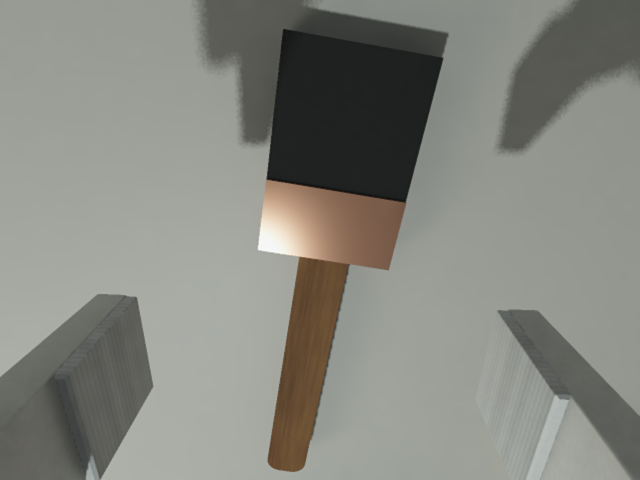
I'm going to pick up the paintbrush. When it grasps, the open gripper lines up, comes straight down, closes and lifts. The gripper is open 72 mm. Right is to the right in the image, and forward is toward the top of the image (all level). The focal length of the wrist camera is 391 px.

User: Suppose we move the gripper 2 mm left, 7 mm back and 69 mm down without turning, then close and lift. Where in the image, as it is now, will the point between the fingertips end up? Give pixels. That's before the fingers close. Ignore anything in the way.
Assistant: (317, 248)

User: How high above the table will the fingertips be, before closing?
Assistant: 4 mm

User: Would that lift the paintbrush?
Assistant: Yes
